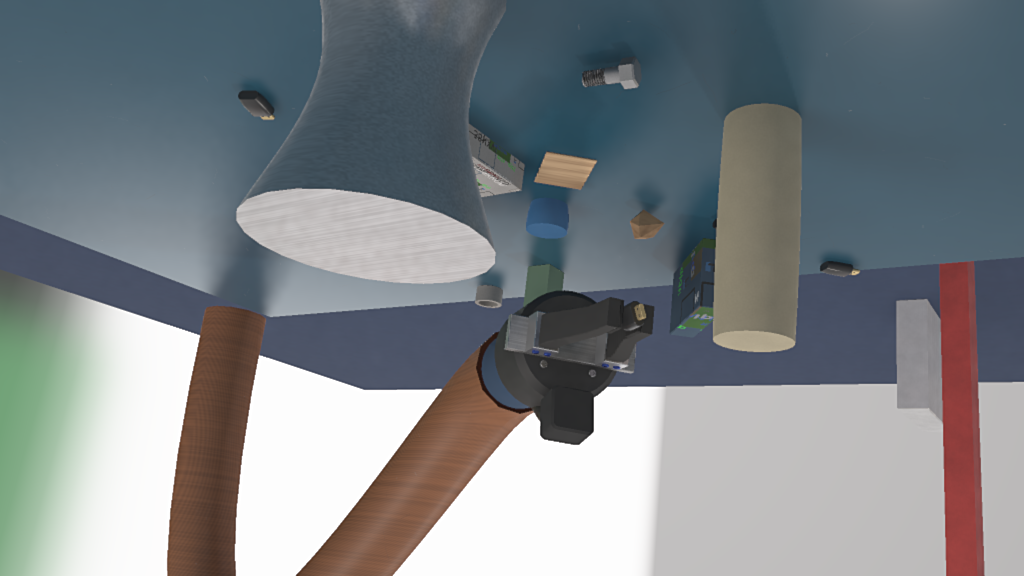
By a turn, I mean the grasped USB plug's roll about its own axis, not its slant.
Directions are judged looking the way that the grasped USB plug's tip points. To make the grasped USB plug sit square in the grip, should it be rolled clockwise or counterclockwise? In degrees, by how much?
counterclockwise, 21 deg
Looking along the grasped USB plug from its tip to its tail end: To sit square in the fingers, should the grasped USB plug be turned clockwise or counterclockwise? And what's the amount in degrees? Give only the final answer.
clockwise, 21 deg
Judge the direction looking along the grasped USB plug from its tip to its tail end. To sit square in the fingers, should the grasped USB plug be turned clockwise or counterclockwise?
clockwise
